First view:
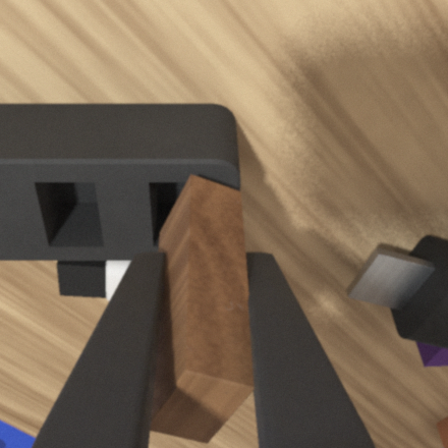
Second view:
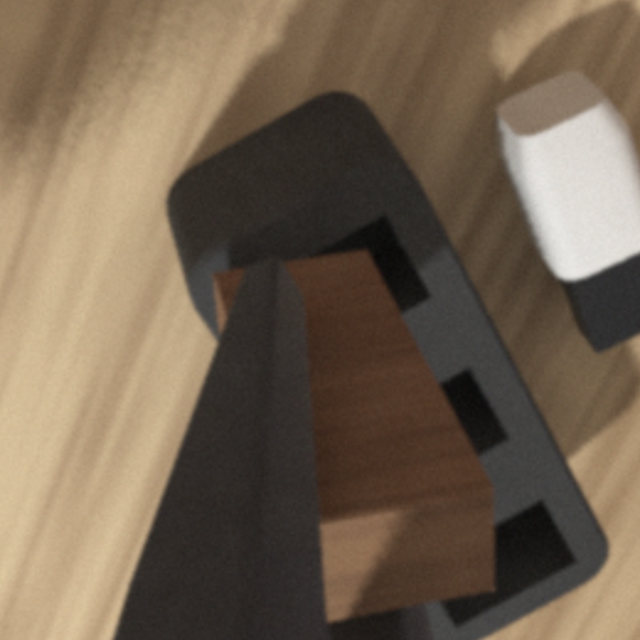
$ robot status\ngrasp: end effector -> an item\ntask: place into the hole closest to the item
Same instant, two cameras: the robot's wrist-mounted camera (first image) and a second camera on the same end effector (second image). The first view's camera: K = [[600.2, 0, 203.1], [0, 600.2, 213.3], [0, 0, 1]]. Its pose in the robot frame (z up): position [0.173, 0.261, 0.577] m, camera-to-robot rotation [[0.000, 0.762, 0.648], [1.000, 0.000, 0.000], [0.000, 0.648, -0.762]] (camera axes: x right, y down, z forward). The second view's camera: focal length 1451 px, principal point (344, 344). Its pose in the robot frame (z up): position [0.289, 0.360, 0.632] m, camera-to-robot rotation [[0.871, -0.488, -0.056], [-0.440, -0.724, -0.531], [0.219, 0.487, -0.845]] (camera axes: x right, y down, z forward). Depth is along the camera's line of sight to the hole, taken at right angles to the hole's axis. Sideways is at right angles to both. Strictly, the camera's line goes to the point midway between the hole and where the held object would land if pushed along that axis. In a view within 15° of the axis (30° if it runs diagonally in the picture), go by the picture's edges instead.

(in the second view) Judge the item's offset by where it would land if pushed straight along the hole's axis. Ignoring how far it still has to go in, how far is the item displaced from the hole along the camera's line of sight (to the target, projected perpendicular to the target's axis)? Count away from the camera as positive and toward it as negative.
-4.6 mm
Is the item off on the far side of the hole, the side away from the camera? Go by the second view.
No
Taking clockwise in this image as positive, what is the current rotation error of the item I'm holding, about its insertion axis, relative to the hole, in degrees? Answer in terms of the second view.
+24°
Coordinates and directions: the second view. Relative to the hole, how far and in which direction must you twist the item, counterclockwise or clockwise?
Twist it 24° counterclockwise.
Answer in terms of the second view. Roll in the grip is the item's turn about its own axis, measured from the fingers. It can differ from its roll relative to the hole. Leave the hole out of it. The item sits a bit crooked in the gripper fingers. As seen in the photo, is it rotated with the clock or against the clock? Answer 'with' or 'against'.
with
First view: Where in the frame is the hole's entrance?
(180, 216)
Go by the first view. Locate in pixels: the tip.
(199, 211)
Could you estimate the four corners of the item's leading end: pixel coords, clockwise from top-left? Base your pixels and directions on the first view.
(191, 175), (238, 191), (206, 245), (162, 231)
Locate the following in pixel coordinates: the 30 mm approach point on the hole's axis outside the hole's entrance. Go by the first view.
(176, 298)
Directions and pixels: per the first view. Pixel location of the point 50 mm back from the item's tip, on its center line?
(197, 374)
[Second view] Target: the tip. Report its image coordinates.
(293, 304)
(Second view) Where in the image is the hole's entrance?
(338, 296)
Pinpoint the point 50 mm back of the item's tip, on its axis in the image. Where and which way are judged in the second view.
(379, 515)
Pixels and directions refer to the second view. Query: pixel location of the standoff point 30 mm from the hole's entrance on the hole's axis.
(389, 405)
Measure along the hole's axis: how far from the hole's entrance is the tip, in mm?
5.0 mm
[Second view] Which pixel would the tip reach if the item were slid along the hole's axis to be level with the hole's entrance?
(286, 288)
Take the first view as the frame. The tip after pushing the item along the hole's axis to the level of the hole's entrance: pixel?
(199, 199)
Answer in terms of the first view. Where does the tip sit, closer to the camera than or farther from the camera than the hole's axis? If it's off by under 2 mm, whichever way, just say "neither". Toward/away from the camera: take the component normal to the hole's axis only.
Closer
